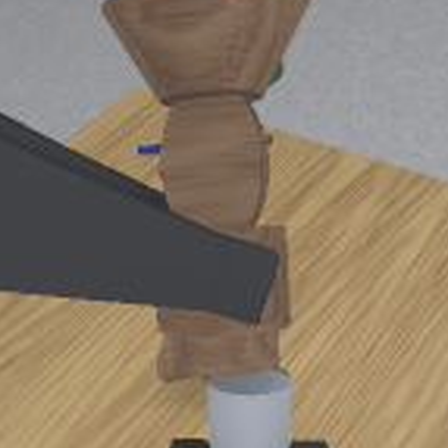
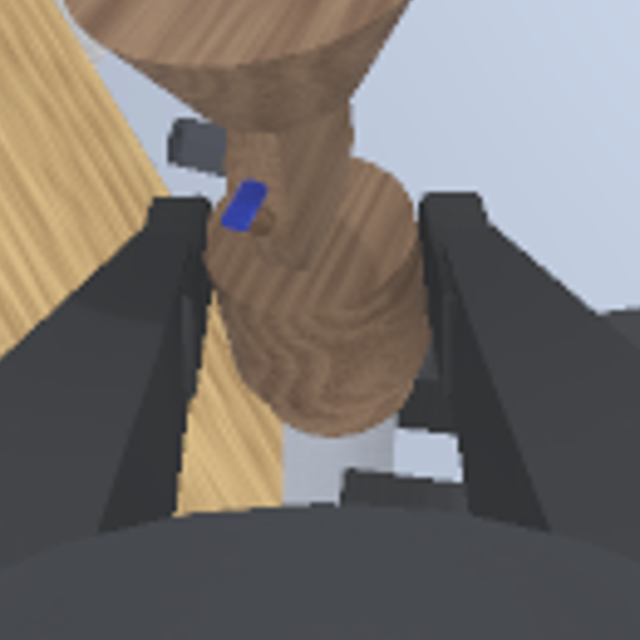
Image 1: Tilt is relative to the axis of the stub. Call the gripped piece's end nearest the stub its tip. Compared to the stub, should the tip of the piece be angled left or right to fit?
Left.
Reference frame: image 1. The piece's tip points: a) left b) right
b
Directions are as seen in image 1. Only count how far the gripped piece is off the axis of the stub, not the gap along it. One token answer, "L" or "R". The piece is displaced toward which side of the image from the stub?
L
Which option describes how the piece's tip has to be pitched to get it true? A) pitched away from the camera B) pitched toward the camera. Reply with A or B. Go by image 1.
A
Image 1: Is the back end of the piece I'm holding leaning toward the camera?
No.
